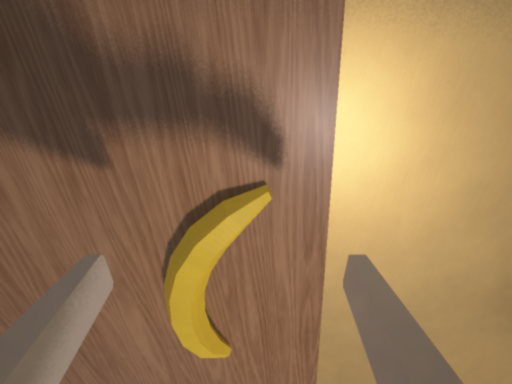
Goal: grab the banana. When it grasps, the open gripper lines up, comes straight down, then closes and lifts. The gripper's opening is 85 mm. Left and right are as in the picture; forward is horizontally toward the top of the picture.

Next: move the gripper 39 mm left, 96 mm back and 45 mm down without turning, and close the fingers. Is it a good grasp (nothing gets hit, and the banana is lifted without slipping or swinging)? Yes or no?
No
